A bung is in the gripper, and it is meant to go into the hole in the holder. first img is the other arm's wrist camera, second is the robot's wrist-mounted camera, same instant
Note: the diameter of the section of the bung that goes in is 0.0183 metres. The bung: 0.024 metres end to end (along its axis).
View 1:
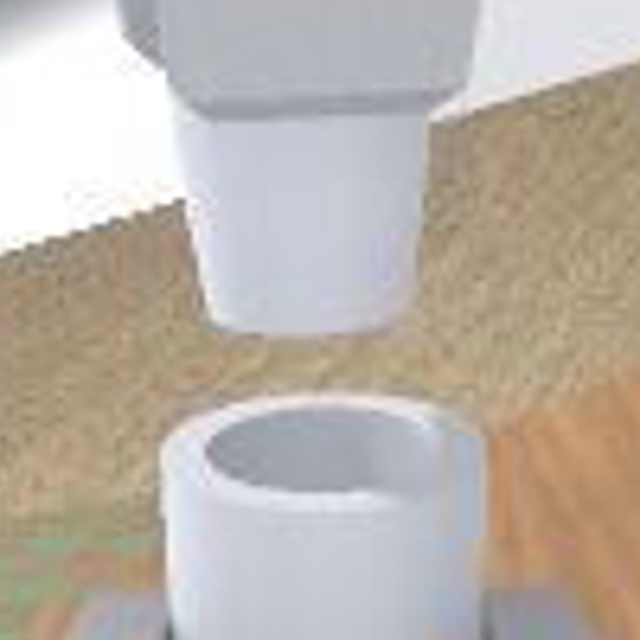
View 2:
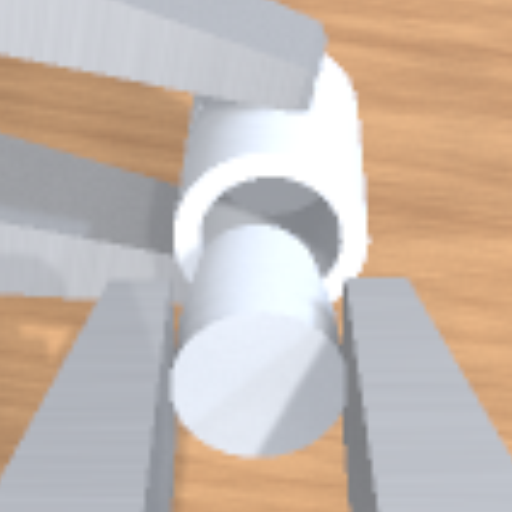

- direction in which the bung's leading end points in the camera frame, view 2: [-0.02, -0.53, 0.85]
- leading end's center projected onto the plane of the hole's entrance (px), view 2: x=258, y=231
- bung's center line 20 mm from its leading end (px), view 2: x=258, y=368
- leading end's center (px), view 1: x=309, y=308
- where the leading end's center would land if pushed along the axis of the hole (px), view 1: x=312, y=456
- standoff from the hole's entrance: 12 mm
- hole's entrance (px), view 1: x=324, y=447
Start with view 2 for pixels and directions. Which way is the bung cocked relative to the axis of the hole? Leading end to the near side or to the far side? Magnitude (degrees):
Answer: far side, 1°
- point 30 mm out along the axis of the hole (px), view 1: x=317, y=49
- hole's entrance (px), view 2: x=270, y=239
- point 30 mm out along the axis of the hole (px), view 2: x=266, y=371
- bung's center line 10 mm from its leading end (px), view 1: x=303, y=172
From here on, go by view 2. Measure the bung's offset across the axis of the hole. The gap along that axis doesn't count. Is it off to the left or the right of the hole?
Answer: left
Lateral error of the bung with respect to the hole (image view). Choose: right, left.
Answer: Left
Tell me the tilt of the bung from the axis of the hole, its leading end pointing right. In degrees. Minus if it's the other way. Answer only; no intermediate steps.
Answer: -2
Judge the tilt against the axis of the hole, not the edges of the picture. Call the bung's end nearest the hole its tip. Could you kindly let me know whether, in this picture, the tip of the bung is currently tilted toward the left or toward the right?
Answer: The tip is tilted toward the left.
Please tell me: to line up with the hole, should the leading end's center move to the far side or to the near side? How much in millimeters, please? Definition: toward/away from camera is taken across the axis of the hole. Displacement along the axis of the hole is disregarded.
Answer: far side, 1 mm
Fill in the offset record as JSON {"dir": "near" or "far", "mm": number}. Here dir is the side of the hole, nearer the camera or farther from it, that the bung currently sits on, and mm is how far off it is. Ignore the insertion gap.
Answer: {"dir": "near", "mm": 1}
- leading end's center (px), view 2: x=255, y=277
